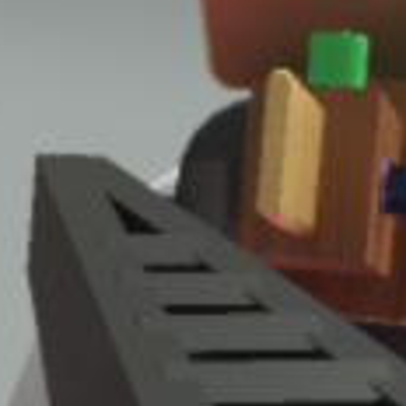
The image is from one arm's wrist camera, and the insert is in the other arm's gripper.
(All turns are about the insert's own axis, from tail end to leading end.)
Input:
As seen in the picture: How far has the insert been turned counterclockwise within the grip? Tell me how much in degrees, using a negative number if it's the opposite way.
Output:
-5
